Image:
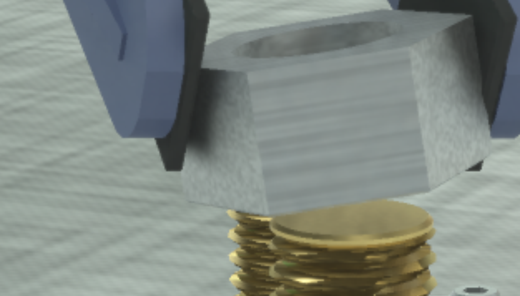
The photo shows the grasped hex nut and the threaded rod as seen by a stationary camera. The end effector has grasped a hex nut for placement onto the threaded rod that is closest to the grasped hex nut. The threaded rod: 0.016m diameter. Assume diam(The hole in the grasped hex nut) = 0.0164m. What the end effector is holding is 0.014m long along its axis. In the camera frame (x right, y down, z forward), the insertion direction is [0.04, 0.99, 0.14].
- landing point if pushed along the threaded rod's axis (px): x=339, y=208
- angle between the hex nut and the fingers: 63.0°
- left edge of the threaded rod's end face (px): x=274, y=217
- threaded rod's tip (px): x=351, y=216
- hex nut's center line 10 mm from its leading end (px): x=323, y=76
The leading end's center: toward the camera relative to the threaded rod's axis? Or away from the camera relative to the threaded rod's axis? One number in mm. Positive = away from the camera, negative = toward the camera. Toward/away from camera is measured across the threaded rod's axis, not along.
3
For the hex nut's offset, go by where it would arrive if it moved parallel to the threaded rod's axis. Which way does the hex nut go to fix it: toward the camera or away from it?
Toward the camera, 3 mm.
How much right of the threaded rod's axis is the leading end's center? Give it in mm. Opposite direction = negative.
-1
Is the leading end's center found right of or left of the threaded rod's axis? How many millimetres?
left, 1 mm
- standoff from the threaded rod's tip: 3 mm
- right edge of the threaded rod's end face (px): x=428, y=215
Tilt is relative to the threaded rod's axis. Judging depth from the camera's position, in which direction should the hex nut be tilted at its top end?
Toward the camera's position
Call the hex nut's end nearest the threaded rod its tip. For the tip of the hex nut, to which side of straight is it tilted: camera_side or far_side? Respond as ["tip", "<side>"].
["tip", "camera_side"]
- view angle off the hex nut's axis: 78.6°
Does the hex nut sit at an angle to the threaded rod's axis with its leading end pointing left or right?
right
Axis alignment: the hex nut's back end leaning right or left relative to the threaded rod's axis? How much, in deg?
left, 7.2°
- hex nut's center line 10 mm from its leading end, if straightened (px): x=336, y=76
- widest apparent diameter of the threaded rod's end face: 154 px
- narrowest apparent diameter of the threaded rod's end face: 37 px
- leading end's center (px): x=339, y=179
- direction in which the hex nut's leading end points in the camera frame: [0.16, 0.98, 0.10]
